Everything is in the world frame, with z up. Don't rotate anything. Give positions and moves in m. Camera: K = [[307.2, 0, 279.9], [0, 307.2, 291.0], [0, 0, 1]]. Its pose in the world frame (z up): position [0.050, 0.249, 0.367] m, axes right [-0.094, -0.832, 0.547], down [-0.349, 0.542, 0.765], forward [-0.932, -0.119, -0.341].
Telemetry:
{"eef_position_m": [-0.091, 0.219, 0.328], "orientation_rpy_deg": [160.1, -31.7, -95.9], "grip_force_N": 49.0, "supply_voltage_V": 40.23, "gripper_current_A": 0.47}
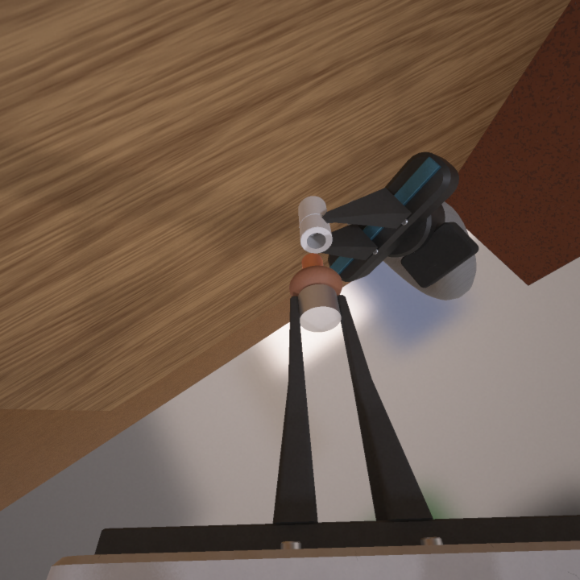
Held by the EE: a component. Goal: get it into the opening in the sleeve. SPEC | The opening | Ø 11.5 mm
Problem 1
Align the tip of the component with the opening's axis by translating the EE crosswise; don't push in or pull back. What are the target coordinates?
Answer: [-0.094, 0.216, 0.331]
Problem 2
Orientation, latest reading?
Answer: [160.1, -31.7, -95.9]
